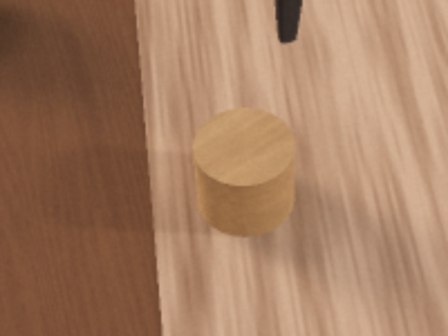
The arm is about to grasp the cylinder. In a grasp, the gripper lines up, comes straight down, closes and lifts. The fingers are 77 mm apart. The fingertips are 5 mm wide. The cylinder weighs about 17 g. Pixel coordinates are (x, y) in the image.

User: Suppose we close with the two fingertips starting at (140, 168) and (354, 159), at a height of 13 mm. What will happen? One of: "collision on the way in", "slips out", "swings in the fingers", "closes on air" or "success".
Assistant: success
